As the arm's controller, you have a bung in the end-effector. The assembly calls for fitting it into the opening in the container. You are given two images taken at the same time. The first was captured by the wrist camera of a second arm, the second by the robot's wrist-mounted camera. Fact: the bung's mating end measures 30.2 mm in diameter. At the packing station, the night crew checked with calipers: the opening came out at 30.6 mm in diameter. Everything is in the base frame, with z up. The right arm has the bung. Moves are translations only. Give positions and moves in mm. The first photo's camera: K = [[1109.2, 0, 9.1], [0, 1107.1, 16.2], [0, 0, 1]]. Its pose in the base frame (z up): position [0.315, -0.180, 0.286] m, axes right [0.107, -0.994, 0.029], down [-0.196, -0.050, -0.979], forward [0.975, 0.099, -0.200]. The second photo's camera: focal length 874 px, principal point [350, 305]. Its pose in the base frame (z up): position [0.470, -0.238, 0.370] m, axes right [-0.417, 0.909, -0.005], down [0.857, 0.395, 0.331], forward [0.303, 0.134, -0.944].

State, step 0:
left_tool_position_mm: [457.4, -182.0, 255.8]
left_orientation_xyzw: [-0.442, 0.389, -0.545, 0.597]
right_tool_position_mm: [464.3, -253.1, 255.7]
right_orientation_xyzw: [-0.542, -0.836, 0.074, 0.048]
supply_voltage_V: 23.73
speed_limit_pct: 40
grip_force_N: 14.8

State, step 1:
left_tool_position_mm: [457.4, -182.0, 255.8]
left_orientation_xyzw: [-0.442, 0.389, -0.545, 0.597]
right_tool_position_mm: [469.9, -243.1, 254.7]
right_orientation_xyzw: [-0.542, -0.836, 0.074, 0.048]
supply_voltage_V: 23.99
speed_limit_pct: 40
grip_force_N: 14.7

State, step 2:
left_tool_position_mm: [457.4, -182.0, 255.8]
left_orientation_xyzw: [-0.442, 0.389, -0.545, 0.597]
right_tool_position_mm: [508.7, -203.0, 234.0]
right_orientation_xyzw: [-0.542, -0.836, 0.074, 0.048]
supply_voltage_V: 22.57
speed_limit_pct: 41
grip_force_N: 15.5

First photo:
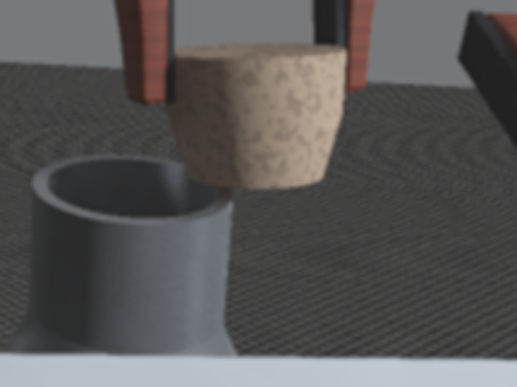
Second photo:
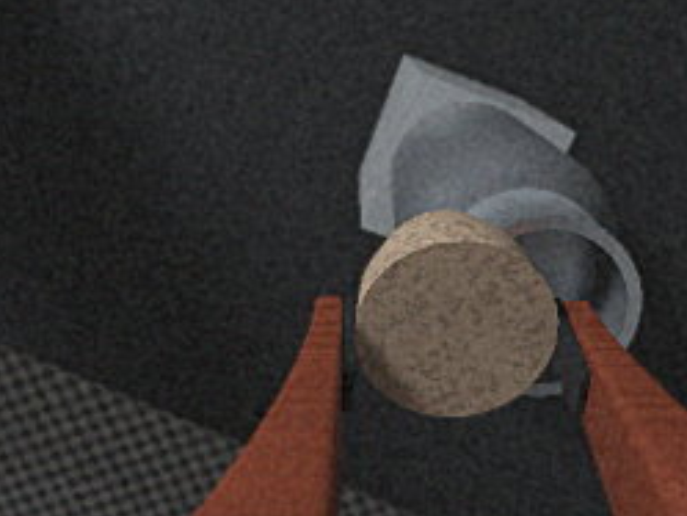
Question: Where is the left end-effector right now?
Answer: [457.4, -182.0, 255.8]

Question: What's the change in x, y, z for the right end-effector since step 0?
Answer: [44.4, 50.1, -21.7]

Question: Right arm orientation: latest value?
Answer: [-0.542, -0.836, 0.074, 0.048]

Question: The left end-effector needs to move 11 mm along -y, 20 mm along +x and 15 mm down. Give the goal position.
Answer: [477.4, -193.0, 240.8]

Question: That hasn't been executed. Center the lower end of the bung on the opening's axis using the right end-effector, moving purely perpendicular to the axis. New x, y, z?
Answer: [508.2, -181.6, 234.0]
